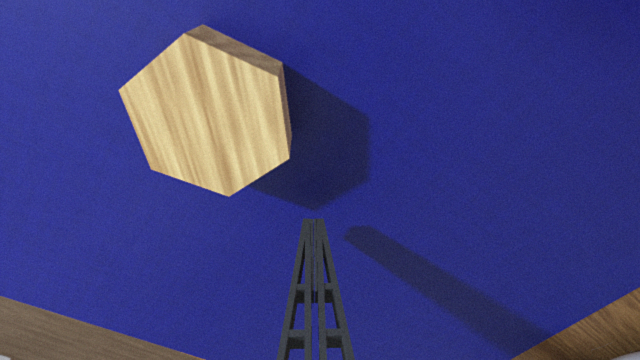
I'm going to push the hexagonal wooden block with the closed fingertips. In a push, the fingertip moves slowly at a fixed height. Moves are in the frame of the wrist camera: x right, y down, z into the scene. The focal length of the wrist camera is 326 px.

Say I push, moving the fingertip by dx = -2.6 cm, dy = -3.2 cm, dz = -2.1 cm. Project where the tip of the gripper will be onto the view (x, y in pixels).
[234, 138]

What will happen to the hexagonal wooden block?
It slides along with almost no turn.

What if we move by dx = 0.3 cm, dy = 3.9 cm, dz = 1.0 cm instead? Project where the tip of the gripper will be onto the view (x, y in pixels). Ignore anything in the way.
[321, 313]

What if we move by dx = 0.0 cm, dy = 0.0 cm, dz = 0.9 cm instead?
[313, 223]
